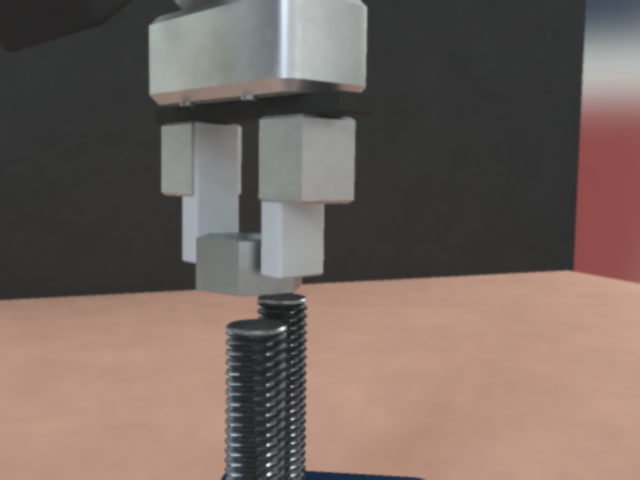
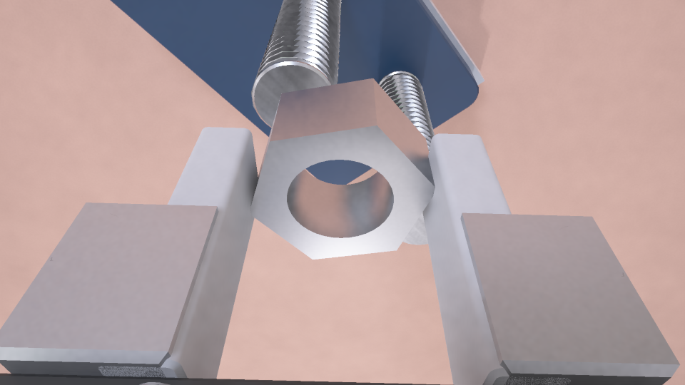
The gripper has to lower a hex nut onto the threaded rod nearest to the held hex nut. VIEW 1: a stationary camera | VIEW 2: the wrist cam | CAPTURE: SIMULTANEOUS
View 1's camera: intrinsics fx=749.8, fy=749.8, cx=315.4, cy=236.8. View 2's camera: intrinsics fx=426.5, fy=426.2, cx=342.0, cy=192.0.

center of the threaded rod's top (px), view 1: (256, 324)
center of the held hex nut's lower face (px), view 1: (250, 287)
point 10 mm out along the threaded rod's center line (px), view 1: (256, 293)
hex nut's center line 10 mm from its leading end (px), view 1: (250, 257)
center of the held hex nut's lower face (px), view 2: (341, 149)
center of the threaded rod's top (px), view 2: (293, 101)
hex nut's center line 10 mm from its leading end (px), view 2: (340, 178)
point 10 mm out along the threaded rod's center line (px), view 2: (289, 125)
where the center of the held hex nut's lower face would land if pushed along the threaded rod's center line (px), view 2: (342, 125)
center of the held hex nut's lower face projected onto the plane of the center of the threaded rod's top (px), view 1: (250, 316)
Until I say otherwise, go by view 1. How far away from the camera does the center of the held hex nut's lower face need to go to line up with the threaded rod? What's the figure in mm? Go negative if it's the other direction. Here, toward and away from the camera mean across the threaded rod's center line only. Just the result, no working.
-12.7
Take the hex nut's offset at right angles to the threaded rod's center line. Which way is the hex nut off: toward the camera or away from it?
Away from the camera, 12.7 mm.
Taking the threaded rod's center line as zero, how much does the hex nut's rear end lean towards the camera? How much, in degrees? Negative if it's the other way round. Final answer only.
0
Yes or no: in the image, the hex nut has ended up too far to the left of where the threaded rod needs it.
Yes
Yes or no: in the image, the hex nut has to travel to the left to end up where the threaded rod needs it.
No
